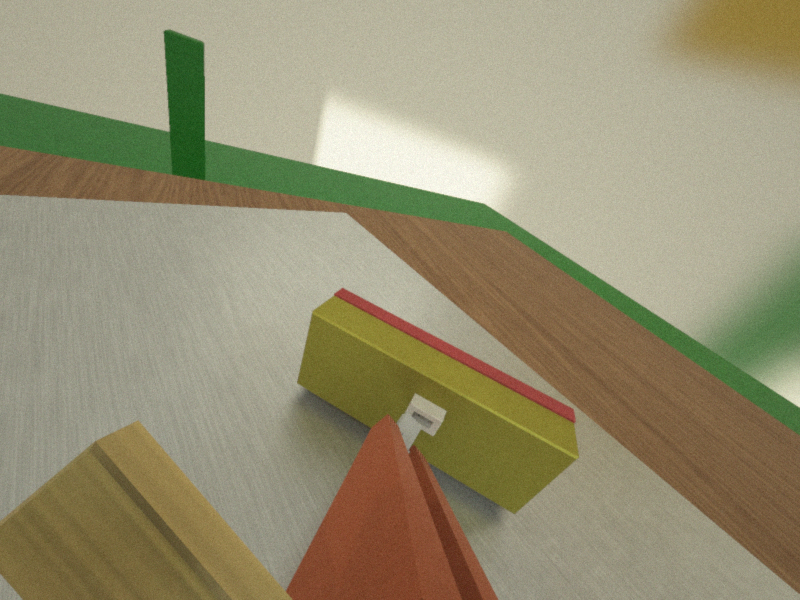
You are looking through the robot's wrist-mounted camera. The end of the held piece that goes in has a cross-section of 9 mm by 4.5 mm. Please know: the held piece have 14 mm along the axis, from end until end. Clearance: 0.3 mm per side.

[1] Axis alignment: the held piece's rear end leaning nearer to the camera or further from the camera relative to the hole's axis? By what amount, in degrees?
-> further, 15 degrees
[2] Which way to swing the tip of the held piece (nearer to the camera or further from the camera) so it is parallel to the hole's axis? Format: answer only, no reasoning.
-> further
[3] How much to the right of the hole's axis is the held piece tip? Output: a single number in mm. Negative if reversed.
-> -3.7
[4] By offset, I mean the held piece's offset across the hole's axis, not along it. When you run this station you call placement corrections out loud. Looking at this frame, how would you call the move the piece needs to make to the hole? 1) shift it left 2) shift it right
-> 2
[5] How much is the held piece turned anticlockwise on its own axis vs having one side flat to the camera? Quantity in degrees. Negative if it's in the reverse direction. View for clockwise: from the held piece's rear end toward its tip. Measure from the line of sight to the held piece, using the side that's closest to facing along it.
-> -18
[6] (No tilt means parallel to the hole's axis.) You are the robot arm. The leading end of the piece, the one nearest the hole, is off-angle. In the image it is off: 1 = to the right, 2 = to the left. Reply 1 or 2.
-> 1
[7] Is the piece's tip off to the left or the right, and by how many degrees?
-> The right, 7°
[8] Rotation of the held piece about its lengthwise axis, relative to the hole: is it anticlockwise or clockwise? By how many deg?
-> clockwise, 19 degrees
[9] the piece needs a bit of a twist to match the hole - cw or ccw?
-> ccw
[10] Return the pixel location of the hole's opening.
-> (421, 420)
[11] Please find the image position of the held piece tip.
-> (412, 420)
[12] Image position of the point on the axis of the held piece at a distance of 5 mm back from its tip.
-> (406, 429)
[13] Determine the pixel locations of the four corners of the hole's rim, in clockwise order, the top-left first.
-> (414, 411), (433, 422), (429, 429), (410, 418)
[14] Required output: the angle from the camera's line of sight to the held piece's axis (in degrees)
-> 64 degrees
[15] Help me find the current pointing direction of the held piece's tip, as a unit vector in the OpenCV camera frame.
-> [0.53, -0.54, 0.65]
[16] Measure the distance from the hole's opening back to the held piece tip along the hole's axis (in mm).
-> 2.0 mm
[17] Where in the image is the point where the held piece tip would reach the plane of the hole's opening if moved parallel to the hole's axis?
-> (414, 416)
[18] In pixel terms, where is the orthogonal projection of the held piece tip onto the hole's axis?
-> (420, 423)
